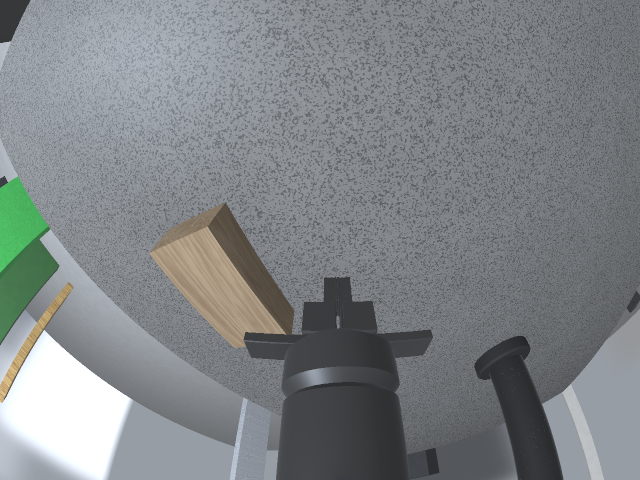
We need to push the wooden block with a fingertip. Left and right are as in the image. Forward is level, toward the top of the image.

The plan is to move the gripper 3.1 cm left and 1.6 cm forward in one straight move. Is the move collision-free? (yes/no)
yes

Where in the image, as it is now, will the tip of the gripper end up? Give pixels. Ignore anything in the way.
(286, 266)

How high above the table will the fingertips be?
2.3 cm
